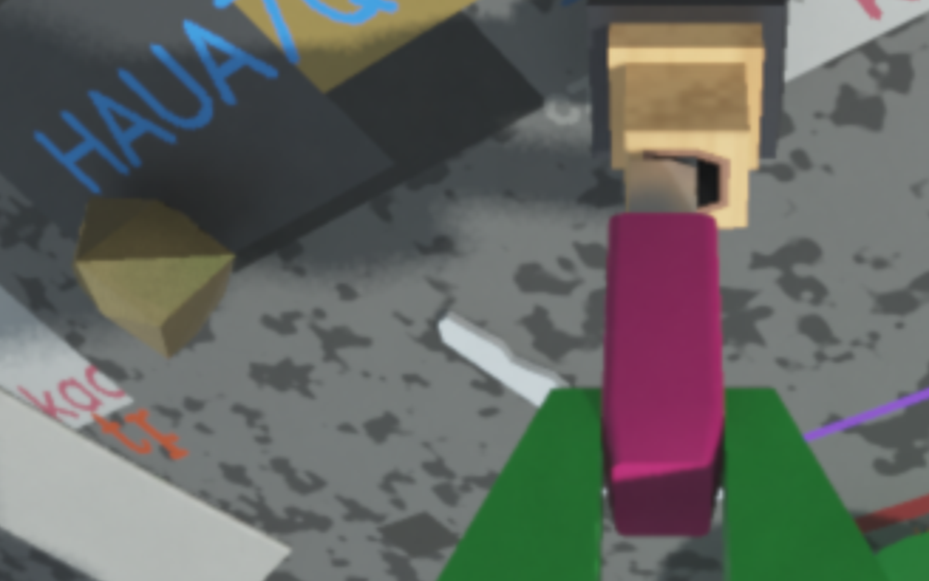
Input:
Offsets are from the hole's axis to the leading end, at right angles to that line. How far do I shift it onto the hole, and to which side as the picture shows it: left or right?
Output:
2.7 mm to the right
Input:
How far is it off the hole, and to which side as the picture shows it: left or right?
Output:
2.7 mm to the left
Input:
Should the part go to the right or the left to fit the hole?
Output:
It should go to the right.
